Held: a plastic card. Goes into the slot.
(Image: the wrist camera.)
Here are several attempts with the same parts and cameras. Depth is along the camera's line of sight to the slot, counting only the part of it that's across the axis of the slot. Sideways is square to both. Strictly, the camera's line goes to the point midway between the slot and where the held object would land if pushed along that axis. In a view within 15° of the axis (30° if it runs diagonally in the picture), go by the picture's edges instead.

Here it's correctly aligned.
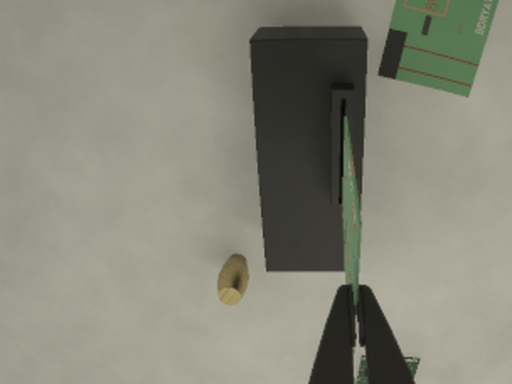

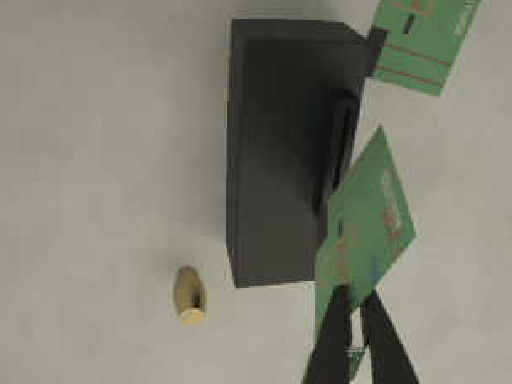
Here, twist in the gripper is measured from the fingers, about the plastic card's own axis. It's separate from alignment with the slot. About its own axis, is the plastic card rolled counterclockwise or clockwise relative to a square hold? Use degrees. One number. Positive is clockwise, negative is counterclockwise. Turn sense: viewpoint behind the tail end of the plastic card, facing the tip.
30
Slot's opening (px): (338, 166)

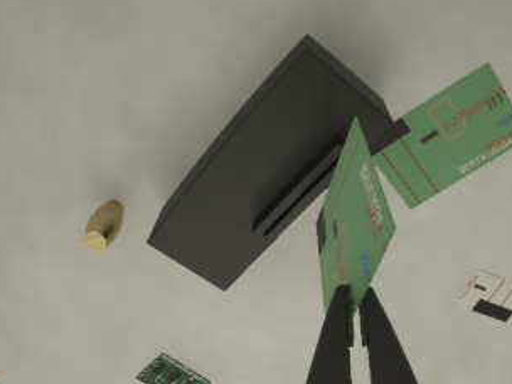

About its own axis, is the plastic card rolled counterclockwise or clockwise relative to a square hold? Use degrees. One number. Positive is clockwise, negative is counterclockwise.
18
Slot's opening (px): (300, 197)

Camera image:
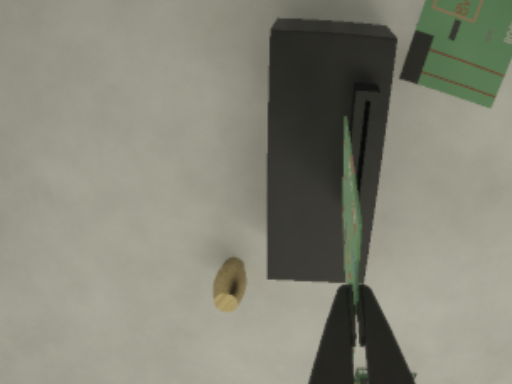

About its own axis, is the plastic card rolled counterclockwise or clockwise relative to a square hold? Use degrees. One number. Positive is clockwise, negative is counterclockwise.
0
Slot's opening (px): (361, 159)

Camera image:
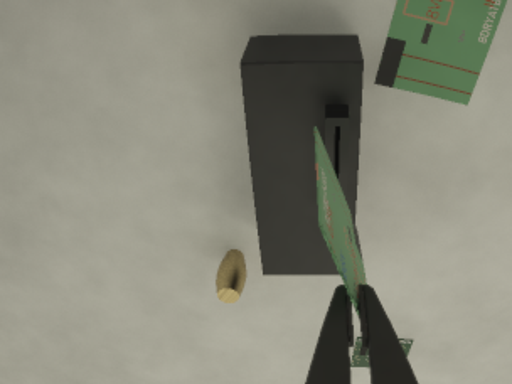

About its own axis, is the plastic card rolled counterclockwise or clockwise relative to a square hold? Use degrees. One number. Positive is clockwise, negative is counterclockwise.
-20
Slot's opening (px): (336, 177)

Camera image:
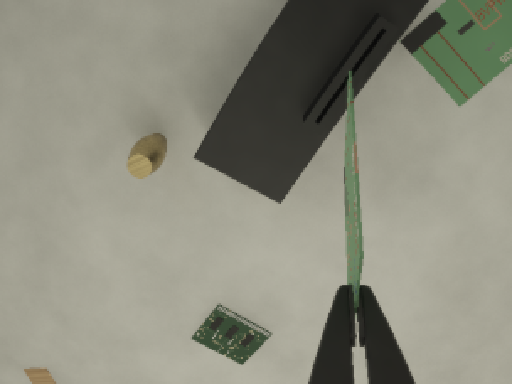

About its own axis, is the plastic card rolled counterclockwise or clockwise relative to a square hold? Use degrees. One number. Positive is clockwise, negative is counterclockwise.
0
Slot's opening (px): (349, 76)

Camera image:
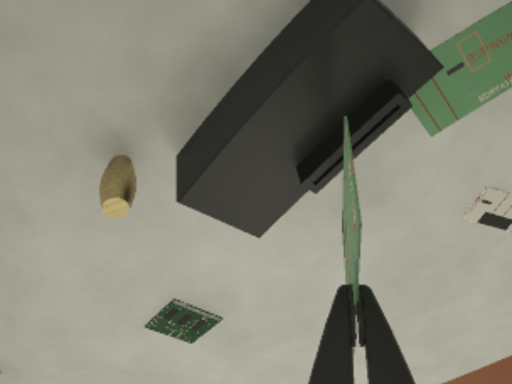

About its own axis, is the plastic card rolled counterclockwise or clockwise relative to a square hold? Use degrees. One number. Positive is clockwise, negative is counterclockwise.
0
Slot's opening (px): (355, 146)

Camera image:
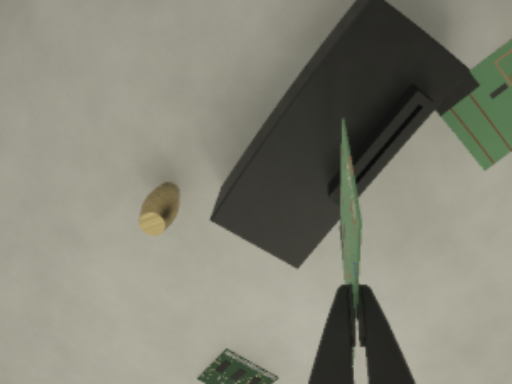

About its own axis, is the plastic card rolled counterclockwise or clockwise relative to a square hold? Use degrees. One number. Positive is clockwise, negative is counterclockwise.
0
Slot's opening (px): (380, 152)
